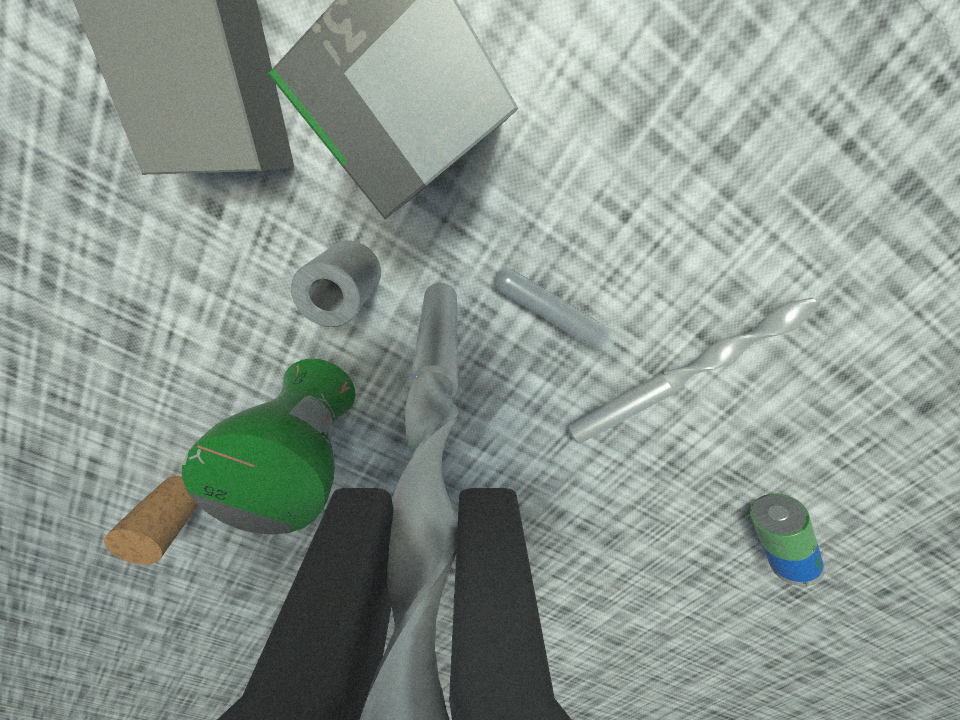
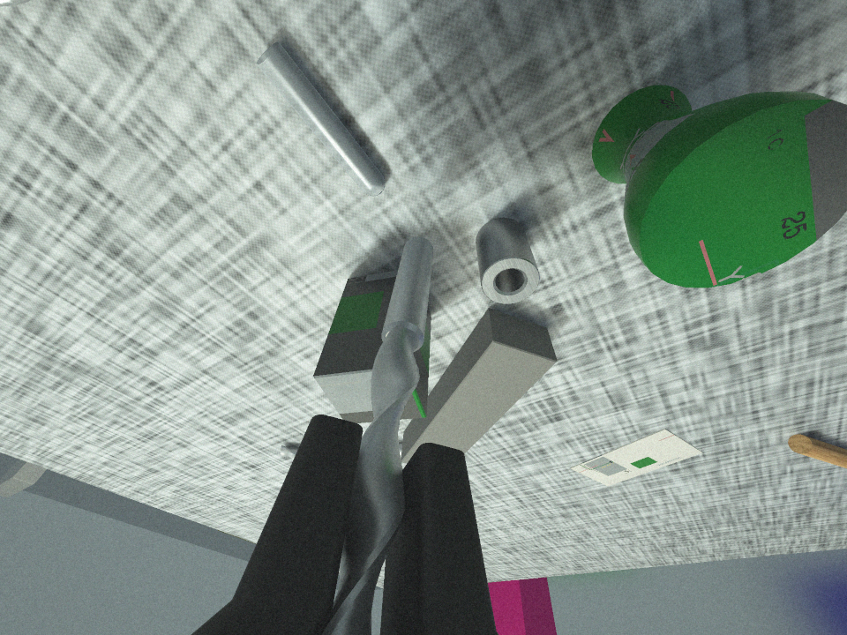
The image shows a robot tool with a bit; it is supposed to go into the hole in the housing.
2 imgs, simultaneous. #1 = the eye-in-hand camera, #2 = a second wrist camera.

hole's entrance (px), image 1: (325, 296)
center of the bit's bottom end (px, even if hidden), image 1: (440, 297)
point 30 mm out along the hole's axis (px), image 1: (287, 333)
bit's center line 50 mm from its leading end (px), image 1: (434, 384)
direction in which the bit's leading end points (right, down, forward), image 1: [-0.05, -0.53, 0.85]
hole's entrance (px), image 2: (510, 282)
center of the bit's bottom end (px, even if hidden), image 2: (418, 249)
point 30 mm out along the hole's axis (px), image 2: (522, 335)
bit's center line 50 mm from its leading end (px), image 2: (402, 337)
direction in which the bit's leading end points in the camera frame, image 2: [0.07, -0.60, 0.79]
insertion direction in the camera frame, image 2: [0.05, -0.67, 0.74]
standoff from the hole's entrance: 1.6 mm
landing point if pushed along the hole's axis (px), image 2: (419, 246)
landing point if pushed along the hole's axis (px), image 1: (441, 295)
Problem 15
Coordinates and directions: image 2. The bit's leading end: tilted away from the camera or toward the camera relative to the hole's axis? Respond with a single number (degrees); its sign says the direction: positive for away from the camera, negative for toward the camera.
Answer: 5
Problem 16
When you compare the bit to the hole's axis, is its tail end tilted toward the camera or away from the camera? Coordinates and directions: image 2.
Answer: toward
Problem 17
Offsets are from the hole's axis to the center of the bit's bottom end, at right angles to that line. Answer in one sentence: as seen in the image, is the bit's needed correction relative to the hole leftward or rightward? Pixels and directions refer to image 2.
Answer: Its needed correction is rightward.
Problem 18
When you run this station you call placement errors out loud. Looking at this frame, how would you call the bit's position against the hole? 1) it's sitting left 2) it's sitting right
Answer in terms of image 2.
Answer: 1
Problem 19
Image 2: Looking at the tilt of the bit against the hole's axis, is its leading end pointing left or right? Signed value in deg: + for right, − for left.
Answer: 1
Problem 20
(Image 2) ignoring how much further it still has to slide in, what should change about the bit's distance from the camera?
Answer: make it farther
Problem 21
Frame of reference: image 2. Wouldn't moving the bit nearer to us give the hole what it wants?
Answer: No
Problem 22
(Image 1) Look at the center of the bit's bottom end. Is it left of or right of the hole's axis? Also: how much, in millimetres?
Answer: right, 39.1 mm
